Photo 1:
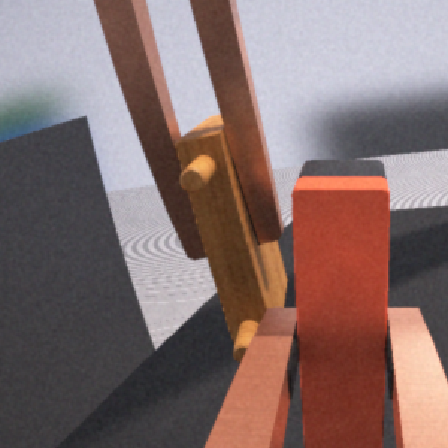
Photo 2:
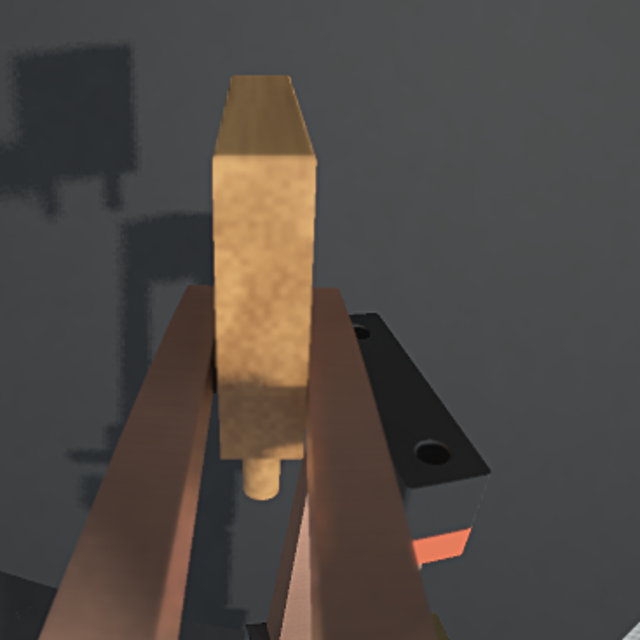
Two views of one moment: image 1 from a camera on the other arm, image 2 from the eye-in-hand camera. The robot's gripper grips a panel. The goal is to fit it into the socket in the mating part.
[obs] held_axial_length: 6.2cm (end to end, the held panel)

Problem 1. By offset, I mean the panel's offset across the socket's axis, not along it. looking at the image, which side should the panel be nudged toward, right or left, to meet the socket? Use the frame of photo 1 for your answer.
right
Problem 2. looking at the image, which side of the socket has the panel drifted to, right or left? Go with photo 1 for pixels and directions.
left
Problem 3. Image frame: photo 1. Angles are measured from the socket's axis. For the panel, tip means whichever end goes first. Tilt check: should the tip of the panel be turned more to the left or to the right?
left
